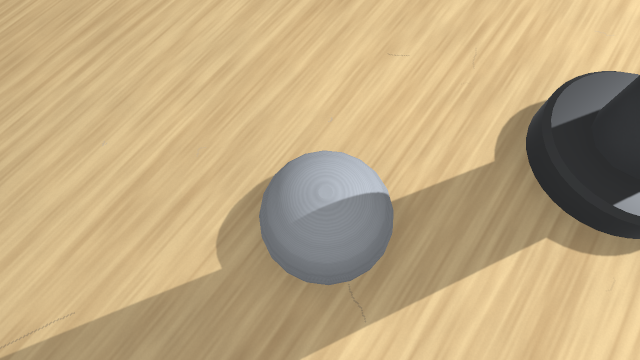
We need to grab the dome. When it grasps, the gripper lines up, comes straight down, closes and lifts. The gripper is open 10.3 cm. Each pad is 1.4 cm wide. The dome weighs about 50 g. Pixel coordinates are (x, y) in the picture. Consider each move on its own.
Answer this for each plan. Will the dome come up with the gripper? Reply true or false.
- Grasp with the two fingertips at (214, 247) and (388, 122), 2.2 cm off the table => false
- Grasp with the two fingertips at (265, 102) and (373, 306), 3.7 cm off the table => false
